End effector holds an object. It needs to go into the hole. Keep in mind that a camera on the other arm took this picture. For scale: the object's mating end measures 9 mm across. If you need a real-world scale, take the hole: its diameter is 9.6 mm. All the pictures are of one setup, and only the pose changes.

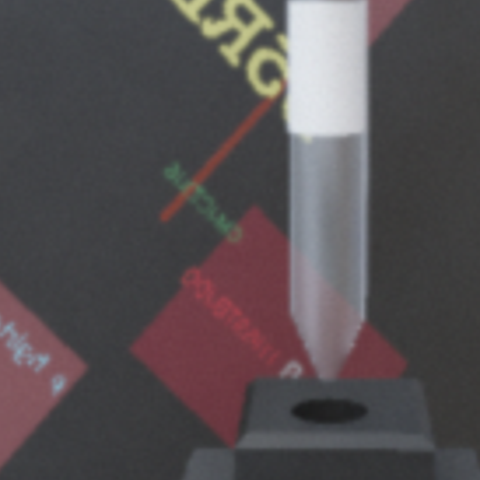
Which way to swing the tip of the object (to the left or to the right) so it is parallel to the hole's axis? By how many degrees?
0°

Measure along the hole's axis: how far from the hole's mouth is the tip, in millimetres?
4.4 mm

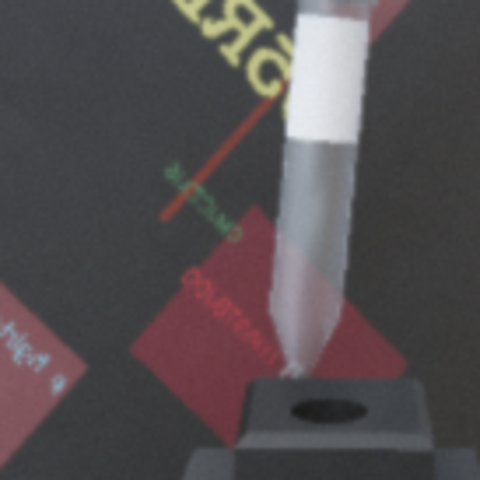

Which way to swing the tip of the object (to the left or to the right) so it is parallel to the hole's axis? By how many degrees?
6° right

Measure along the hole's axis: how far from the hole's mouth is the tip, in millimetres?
1.6 mm

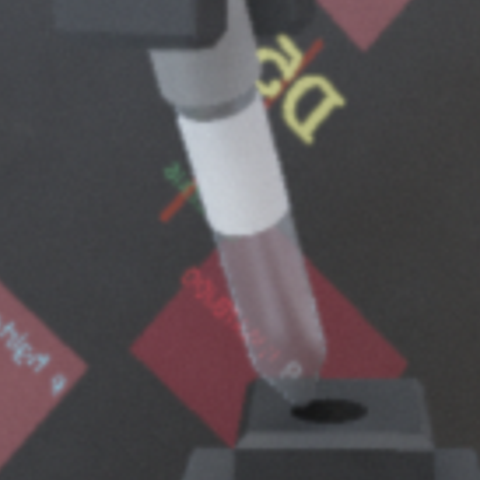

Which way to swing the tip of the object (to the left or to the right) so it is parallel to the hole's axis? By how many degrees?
11° left

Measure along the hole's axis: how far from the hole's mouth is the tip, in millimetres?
0.7 mm

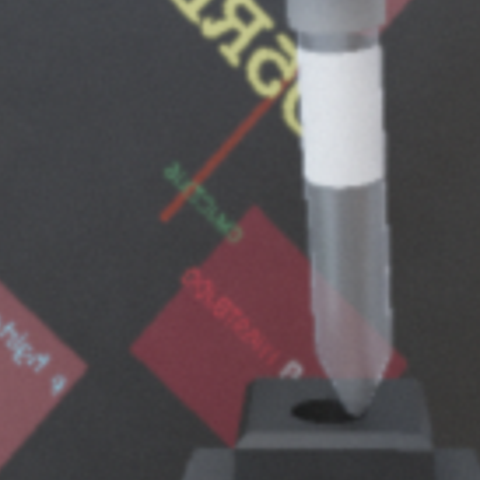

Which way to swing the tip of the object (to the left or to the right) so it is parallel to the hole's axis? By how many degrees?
3° left

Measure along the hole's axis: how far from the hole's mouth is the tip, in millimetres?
0.8 mm

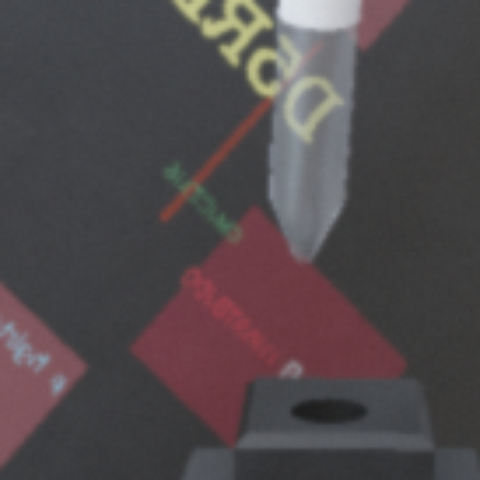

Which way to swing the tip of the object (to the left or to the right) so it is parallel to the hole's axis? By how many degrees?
4° right

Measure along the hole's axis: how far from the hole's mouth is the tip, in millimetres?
19.1 mm

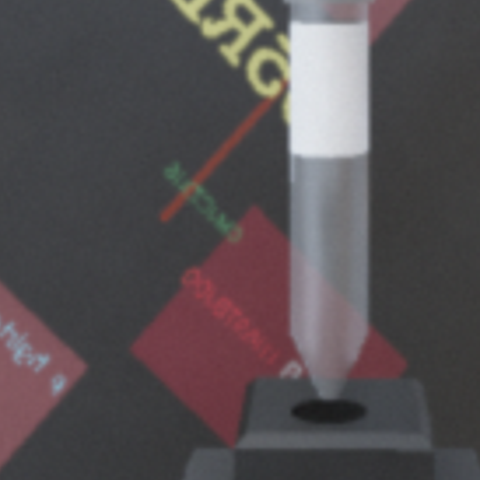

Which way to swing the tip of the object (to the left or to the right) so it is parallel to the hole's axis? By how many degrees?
0°

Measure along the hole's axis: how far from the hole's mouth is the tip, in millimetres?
1.8 mm

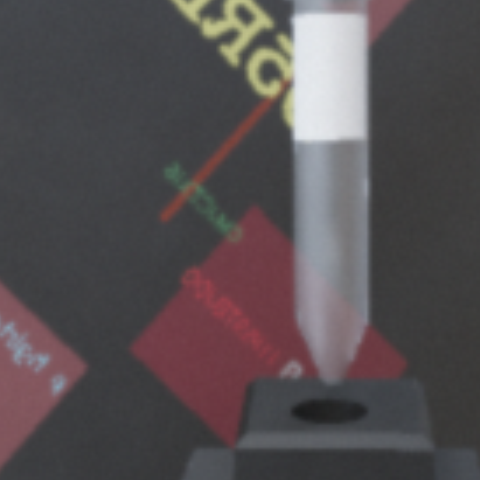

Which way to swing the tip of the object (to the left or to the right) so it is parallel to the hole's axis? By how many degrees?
1° left

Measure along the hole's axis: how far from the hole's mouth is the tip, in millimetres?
2.2 mm

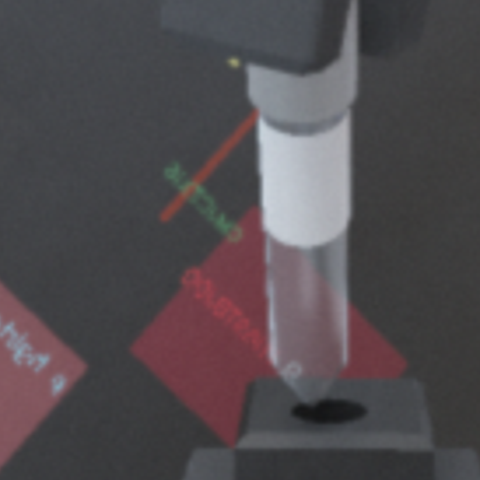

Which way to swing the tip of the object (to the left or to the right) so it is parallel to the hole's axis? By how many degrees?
1° left

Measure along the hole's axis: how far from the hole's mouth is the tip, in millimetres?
2.0 mm
